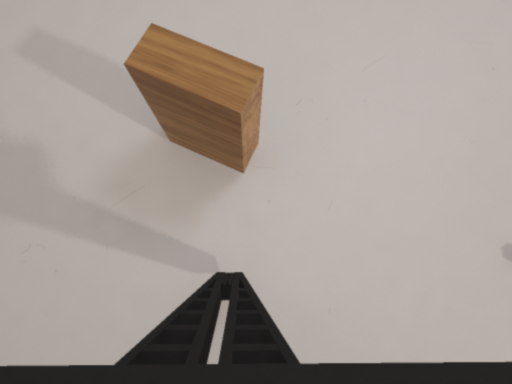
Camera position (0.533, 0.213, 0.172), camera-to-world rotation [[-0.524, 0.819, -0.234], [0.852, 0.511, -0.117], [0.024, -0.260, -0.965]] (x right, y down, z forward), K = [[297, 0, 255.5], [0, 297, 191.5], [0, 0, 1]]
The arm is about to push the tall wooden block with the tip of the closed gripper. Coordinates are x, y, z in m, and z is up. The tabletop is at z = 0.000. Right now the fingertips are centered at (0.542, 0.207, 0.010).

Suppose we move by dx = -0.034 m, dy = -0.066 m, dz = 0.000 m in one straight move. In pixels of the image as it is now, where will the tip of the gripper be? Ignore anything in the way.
(164, 165)

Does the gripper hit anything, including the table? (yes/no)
no
